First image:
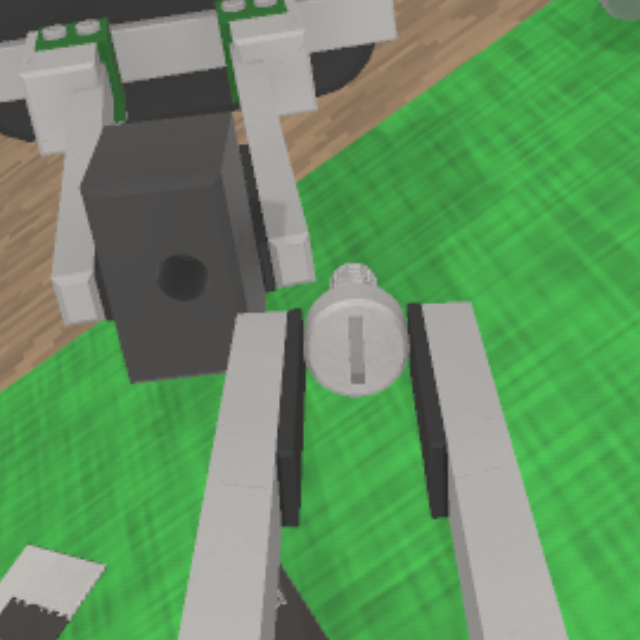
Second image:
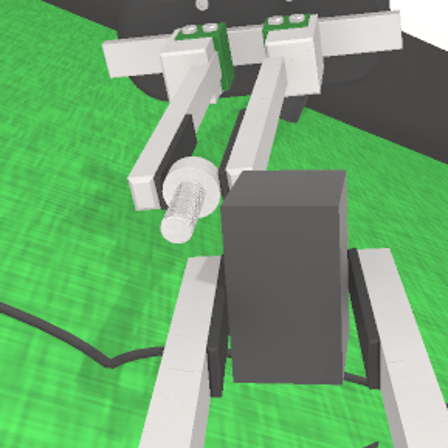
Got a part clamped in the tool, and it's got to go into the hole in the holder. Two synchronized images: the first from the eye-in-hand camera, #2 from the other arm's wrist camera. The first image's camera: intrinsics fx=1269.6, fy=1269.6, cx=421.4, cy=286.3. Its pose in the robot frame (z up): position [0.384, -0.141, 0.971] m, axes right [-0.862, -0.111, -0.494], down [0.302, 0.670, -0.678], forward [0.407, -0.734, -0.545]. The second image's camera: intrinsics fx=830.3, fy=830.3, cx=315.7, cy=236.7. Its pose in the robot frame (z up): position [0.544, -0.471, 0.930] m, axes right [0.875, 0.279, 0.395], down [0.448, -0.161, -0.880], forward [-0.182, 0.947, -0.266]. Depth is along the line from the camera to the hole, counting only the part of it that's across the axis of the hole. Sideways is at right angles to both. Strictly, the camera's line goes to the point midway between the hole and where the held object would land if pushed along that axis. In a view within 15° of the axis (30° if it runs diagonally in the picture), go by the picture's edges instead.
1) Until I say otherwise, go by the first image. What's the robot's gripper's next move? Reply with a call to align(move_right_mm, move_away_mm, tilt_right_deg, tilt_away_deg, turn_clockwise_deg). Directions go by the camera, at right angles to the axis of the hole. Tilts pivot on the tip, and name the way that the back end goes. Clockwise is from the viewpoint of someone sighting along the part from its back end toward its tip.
align(-27.8, 6.7, 1, 10, 0)

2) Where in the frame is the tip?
[353, 284]

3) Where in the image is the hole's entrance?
[182, 277]

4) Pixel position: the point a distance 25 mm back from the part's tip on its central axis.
[356, 345]

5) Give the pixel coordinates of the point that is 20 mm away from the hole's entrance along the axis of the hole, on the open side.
[169, 343]

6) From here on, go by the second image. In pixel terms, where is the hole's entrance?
[289, 243]

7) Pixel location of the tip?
[176, 230]

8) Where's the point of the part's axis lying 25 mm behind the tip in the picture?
[194, 184]

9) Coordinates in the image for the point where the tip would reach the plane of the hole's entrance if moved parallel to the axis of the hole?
[166, 243]

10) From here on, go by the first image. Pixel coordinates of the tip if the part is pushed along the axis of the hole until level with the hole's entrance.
[352, 259]

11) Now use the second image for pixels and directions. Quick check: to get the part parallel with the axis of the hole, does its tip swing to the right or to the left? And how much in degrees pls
left, 6.3°

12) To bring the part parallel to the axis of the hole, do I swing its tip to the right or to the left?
left
